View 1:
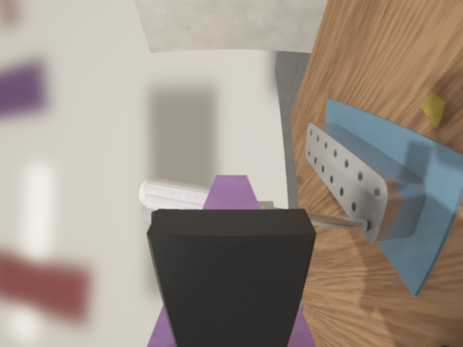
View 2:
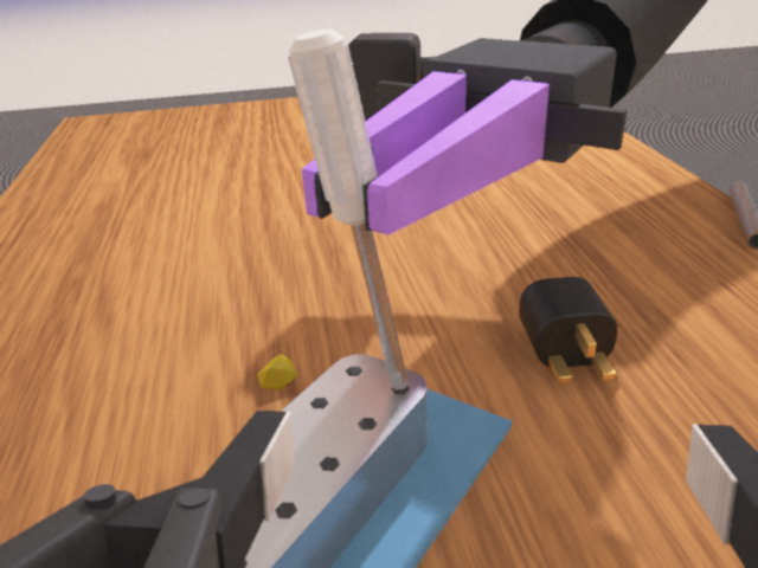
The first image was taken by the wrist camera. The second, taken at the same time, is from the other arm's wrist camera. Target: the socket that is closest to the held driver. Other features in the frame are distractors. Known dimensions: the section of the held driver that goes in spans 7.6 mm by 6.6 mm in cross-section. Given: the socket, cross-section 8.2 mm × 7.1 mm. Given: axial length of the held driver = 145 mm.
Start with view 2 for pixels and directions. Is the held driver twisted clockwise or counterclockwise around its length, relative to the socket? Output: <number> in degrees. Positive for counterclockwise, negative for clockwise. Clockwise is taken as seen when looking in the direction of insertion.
0.0

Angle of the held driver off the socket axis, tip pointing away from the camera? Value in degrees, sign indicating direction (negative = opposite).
0.1

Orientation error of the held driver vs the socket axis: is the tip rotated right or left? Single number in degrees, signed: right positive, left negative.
9.3

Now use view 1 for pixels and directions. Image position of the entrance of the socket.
(368, 225)

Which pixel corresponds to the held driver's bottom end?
(365, 225)

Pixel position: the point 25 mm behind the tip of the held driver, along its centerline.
(331, 221)

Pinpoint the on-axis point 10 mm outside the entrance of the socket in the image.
(355, 226)

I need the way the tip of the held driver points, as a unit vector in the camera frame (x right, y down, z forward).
[0.99, 0.16, -0.03]

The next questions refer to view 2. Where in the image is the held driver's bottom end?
(400, 385)

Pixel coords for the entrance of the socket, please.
(400, 389)

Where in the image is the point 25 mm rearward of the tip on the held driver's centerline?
(388, 338)

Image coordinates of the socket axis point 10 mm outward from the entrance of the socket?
(399, 370)

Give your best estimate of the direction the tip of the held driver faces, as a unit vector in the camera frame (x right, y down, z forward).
[0.20, 0.84, 0.50]

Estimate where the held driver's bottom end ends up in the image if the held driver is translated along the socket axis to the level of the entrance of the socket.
(400, 388)

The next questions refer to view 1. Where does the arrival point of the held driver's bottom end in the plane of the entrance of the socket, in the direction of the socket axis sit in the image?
(368, 225)

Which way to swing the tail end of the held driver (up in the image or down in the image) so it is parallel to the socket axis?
down
